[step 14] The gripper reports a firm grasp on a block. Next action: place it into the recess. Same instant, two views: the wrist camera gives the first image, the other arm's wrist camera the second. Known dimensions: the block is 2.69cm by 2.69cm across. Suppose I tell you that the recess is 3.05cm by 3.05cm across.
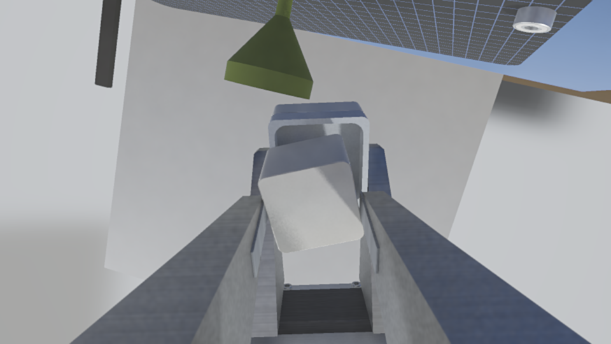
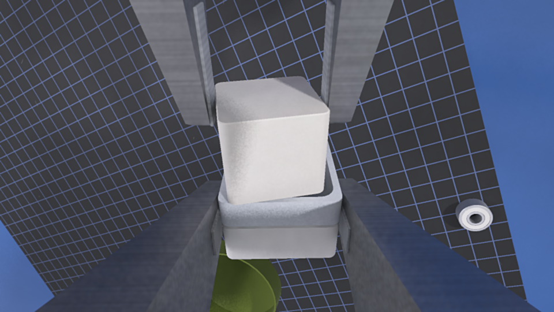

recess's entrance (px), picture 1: (319, 165)
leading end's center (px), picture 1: (311, 175)
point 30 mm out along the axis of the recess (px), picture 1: (323, 208)
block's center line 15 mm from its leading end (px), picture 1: (312, 194)
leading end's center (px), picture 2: (269, 171)
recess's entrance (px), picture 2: (279, 165)
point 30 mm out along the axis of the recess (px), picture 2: (278, 72)
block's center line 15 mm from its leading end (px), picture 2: (268, 127)
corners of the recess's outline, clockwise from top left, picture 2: (236, 141), (322, 140), (335, 196), (224, 198)
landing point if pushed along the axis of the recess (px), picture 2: (269, 172)
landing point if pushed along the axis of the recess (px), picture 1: (311, 174)

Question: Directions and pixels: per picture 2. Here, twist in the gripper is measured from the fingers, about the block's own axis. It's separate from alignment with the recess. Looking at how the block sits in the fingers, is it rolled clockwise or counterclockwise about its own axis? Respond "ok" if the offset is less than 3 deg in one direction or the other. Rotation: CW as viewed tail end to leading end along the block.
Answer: counterclockwise

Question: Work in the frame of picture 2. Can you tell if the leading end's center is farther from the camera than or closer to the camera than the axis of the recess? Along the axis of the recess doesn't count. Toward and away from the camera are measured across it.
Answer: closer

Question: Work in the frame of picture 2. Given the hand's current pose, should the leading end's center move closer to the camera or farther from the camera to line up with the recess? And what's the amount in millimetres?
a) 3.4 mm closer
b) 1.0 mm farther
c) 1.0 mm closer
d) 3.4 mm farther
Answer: d

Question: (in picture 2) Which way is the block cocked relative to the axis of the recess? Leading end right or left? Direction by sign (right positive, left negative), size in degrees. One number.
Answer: 0

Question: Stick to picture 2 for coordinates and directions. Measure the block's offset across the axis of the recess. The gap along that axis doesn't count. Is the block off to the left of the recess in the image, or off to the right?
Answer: It's off to the left.

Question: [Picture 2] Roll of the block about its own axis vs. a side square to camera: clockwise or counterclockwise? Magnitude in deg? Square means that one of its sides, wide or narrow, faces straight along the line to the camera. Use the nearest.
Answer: 9 deg counterclockwise

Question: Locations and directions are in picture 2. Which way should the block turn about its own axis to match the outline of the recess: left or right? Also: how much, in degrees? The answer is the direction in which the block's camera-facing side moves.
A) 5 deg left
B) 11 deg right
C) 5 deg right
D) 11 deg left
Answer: D

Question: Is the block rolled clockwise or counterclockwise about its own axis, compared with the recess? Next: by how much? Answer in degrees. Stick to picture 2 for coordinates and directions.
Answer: 11 deg counterclockwise

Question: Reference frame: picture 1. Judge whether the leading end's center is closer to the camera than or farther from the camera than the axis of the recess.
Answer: farther

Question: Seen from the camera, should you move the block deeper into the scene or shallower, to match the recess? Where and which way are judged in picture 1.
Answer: Shallower
